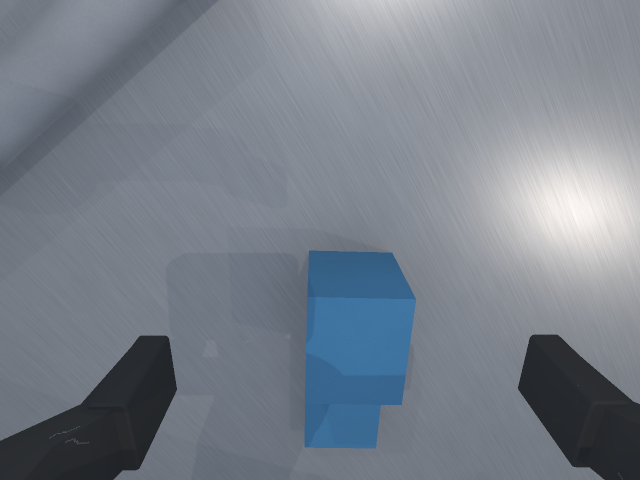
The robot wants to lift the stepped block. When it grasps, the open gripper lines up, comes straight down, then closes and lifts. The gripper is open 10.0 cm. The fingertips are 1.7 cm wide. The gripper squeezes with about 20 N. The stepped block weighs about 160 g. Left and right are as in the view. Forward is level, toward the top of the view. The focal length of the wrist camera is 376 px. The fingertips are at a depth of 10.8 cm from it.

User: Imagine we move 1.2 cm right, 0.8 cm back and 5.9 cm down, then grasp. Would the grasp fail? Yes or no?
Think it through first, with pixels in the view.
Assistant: Open fingertips: (250, 290) and (477, 290)
Their height above the table: 4.3 cm
Way in: clear.
The fingers overlap it by 0.9 cm from their tips.
Width at the pads: 4.5 cm
Once gripped, the pads press on it head-on.
Weight: about 160 g
Center of mass: (349, 342), 4.1 cm horizontally from the middle of where it's gripped
The pads can hold that.
Answer: No

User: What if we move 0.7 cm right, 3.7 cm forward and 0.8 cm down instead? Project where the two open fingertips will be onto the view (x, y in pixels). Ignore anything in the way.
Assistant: (192, 230) and (559, 231)

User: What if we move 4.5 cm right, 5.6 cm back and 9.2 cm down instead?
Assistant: (323, 337) and (498, 337)

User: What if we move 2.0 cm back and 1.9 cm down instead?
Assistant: (200, 374) and (484, 373)

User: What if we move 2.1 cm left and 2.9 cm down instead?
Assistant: (142, 310) and (422, 309)
